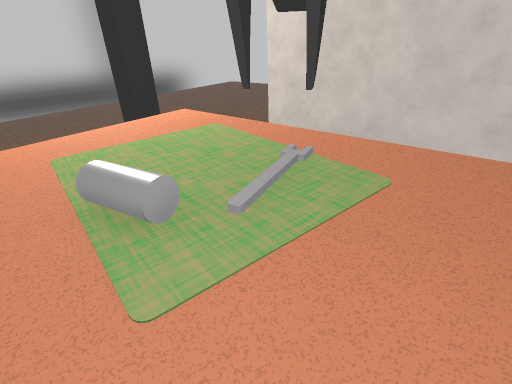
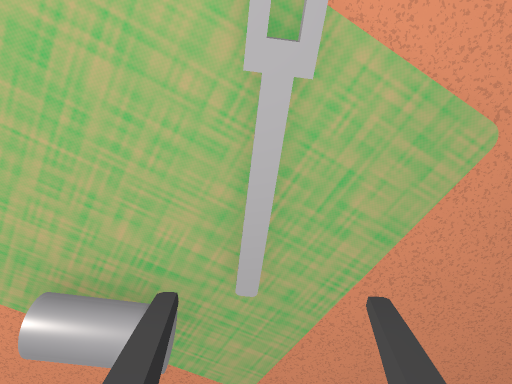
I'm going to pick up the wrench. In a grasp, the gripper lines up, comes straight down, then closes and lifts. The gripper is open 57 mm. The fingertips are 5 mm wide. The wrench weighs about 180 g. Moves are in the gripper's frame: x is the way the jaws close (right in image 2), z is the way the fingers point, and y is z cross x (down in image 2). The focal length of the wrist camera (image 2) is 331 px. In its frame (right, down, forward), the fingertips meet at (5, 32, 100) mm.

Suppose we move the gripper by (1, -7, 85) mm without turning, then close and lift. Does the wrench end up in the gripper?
Yes.
